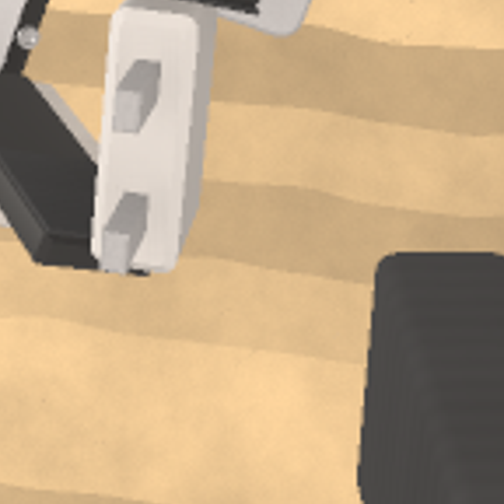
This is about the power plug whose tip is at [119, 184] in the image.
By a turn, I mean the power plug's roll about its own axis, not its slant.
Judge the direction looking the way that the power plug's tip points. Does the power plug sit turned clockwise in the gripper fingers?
Yes
